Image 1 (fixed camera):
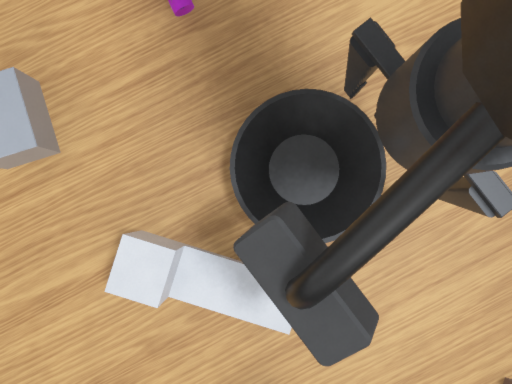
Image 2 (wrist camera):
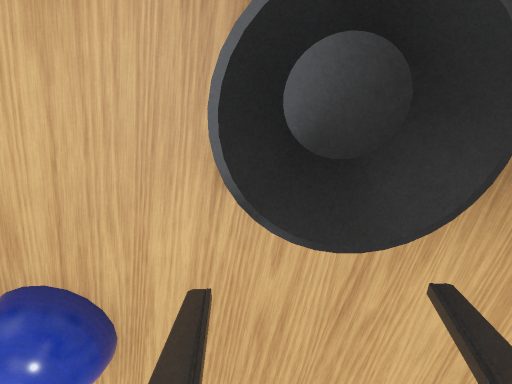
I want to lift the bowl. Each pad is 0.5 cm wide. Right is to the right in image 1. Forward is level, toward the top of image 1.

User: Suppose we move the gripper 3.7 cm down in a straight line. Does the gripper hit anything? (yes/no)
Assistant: yes
